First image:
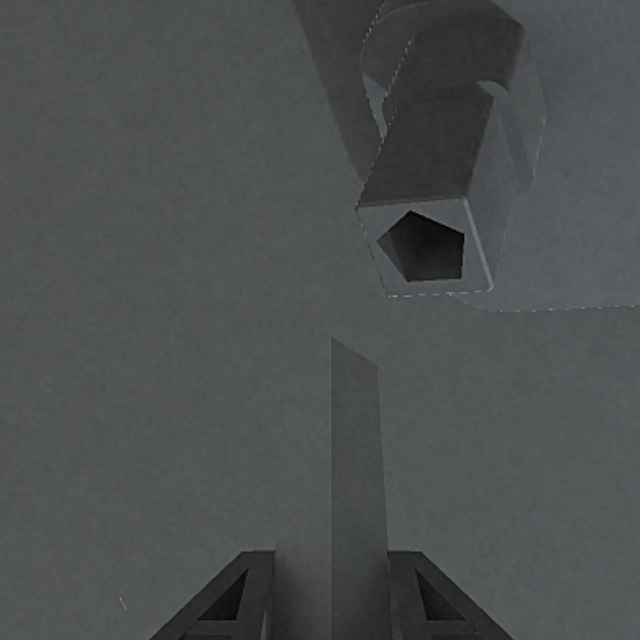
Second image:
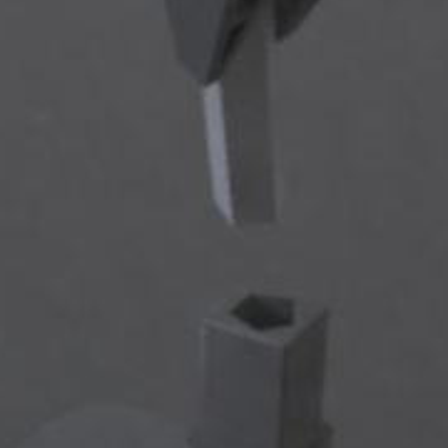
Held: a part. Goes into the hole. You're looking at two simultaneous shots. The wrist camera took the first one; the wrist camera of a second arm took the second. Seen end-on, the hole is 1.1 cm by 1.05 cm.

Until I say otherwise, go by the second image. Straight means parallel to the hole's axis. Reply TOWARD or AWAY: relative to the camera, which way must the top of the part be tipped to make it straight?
AWAY

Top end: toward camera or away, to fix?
away

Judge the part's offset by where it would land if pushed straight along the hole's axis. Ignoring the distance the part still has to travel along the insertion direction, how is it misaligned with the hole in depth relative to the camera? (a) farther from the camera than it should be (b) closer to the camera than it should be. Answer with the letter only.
a

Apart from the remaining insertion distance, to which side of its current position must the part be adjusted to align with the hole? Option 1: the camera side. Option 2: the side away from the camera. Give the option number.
1

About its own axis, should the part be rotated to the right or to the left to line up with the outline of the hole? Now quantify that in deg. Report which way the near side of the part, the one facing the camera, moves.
17° right

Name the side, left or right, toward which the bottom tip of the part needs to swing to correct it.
left

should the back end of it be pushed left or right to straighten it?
right

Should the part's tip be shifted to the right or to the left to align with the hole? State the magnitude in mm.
3 mm right
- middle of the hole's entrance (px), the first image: (423, 249)
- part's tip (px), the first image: (331, 376)
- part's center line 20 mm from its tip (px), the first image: (331, 501)
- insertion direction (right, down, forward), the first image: [0.27, -0.49, 0.83]
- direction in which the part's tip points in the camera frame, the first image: [0.00, -0.36, 0.93]
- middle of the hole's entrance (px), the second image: (266, 311)
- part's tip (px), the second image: (251, 203)
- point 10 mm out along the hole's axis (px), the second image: (269, 251)
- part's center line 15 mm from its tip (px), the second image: (245, 128)
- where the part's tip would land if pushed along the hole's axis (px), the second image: (248, 259)
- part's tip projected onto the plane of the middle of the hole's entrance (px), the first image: (352, 320)

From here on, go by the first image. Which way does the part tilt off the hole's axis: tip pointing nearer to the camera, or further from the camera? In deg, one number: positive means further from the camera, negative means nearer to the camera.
13

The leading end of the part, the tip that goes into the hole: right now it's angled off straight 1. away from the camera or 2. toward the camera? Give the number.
1

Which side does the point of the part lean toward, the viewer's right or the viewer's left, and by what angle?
The viewer's left, 13°

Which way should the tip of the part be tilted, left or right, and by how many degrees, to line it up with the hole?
Right, 13 degrees
